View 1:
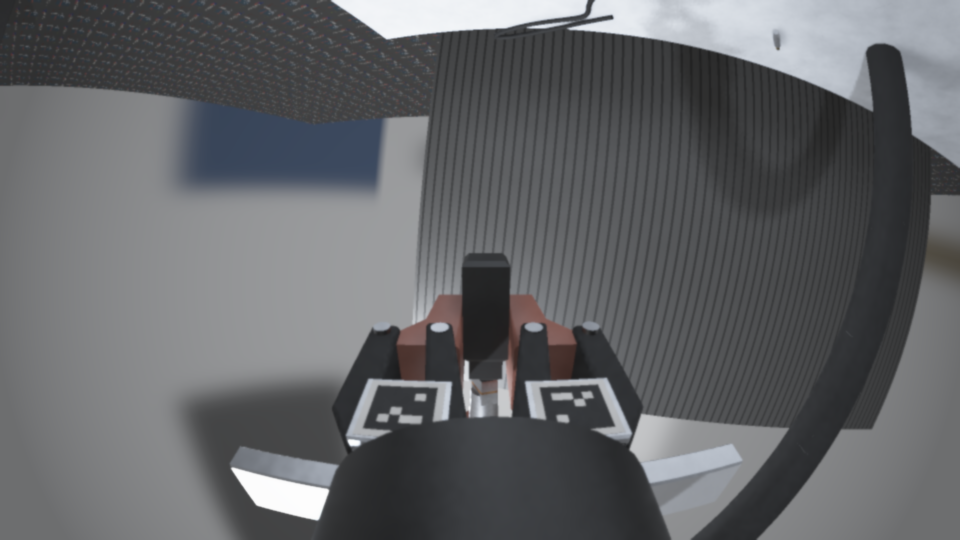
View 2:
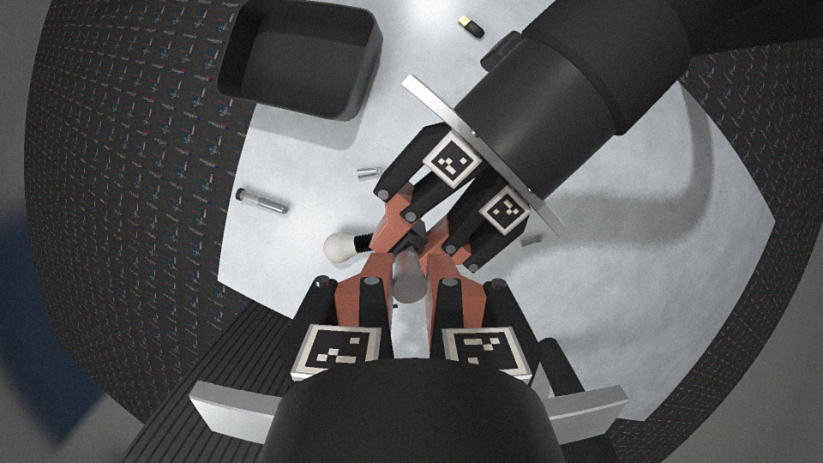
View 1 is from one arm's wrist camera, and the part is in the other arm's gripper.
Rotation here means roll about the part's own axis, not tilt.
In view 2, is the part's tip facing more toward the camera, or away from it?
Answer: Away
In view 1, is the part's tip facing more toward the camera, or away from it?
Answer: Toward
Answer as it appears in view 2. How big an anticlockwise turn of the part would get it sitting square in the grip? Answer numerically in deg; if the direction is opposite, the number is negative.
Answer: -31
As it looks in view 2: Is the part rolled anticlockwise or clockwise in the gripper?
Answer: Anticlockwise
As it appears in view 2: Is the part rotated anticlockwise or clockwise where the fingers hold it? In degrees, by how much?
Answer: Anticlockwise, 31 deg
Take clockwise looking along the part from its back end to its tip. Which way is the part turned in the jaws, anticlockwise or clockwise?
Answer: Anticlockwise
